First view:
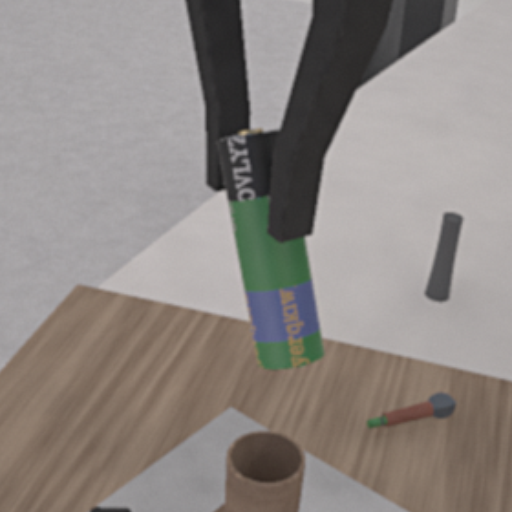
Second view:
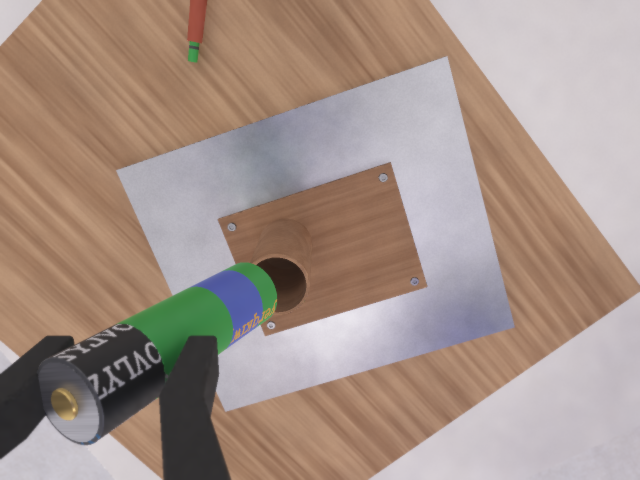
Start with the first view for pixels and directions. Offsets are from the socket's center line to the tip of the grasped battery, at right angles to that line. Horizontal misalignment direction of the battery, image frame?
right
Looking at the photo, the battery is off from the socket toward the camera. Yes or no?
No
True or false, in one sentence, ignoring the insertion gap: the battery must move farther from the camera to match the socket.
False, it must not move farther from the camera.
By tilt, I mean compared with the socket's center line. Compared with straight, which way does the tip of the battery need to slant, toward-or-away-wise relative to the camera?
Away from the camera
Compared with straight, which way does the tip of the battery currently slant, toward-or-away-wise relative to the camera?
Toward the camera
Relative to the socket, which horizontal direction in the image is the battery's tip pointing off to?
Right
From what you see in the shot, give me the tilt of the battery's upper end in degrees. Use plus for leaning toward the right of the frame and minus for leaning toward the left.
-14.8°
